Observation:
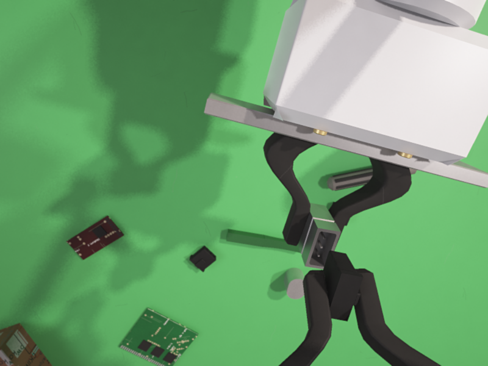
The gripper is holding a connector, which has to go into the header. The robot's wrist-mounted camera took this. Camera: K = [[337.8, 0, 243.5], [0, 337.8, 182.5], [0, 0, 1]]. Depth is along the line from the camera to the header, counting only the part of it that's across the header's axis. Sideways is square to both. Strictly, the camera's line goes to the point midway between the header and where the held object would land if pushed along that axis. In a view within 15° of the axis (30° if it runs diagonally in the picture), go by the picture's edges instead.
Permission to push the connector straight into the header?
No. Swing the connector's rear end 5 degrees away from the camera, pivoting on its leading end. Then slide it straight in.

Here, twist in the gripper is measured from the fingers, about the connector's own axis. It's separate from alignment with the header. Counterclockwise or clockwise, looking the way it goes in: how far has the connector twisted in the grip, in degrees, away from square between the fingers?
clockwise, 14 degrees
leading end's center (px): (332, 269)
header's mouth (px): (322, 249)
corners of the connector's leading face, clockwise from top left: (329, 249), (346, 253), (334, 289), (317, 286)
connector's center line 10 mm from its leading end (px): (339, 285)
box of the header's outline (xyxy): [308, 231, 337, 267]
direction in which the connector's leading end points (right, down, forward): [0.01, -0.29, 0.96]
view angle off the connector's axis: 34 degrees
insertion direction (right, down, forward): [-0.03, -0.37, 0.93]
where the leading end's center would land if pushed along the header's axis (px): (322, 249)
